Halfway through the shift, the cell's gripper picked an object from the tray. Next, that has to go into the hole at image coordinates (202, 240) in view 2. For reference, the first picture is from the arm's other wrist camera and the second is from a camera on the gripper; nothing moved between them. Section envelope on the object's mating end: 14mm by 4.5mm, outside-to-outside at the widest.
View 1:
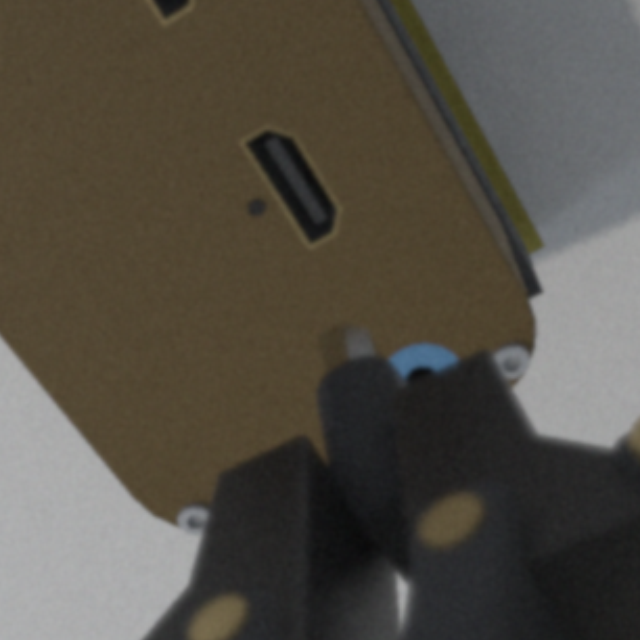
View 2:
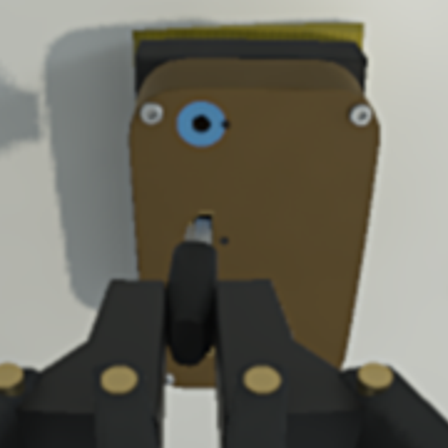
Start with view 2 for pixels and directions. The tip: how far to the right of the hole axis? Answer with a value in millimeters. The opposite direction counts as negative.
-1
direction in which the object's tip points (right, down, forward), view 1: [-0.08, -0.53, 0.84]
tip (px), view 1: (370, 374)
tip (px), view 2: (198, 249)
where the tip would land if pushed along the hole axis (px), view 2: (201, 192)
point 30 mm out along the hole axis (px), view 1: (306, 313)

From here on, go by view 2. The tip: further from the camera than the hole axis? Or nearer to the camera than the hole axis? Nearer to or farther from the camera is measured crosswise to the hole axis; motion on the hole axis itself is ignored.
nearer

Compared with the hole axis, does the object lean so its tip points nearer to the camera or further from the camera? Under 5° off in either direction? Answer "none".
none
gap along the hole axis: 23 mm
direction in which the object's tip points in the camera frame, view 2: [0.07, -0.45, 0.89]
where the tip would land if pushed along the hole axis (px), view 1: (355, 273)
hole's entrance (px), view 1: (296, 184)
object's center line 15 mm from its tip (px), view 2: (192, 296)

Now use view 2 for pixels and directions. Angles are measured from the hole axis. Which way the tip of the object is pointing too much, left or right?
It points too much to the right.

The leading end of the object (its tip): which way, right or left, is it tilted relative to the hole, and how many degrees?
Right, 2°
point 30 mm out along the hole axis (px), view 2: (199, 325)
